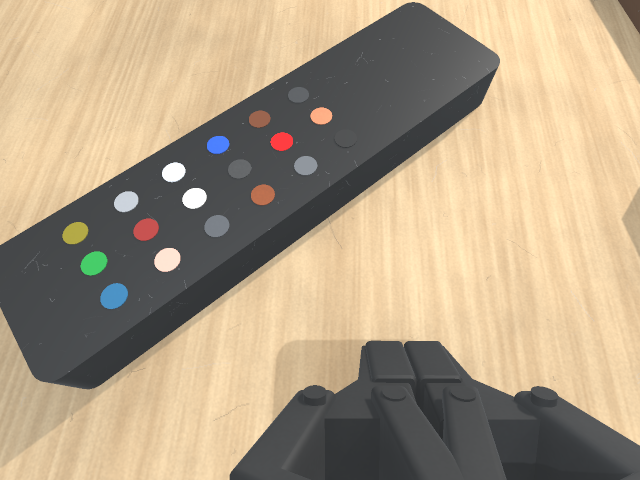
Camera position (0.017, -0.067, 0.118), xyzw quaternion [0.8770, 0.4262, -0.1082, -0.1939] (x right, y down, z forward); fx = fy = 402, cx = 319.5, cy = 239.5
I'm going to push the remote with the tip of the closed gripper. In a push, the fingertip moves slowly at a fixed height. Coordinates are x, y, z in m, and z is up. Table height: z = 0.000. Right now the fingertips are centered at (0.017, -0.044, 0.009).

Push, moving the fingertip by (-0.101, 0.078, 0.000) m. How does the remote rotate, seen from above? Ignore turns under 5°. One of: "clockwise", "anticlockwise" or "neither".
anticlockwise

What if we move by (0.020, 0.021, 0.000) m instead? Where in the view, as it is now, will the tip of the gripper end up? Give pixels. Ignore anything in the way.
(515, 384)
